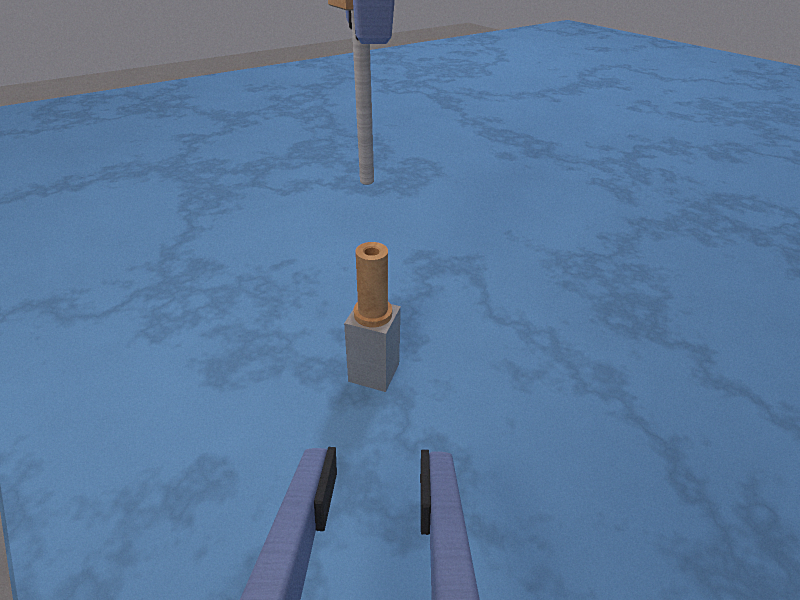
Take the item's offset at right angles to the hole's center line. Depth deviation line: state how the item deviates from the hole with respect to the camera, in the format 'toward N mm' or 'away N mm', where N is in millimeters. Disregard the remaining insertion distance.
away 3.1 mm

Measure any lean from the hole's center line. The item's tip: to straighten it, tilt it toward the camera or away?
Toward, by 2°.

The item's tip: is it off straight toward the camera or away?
Away, by 2°.

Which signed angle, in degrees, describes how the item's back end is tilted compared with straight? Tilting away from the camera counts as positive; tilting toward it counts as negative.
-2°

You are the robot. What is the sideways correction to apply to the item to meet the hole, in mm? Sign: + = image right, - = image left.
+1.3 mm

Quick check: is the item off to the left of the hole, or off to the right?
It's off to the left.
